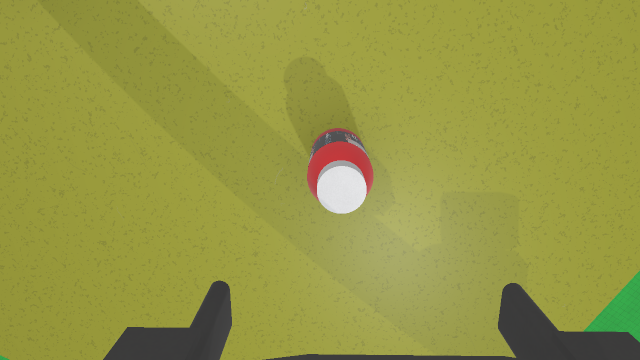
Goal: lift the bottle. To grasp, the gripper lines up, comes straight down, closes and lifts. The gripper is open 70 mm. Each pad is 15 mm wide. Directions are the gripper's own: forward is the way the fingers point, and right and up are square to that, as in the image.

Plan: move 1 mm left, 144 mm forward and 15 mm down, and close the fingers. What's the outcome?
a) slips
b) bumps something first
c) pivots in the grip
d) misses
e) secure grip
e

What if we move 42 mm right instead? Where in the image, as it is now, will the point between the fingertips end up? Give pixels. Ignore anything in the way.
(526, 307)

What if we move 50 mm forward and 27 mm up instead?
(354, 162)

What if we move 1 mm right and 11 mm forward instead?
(365, 285)

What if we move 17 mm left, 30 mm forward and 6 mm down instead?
(306, 271)

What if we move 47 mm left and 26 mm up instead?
(176, 210)
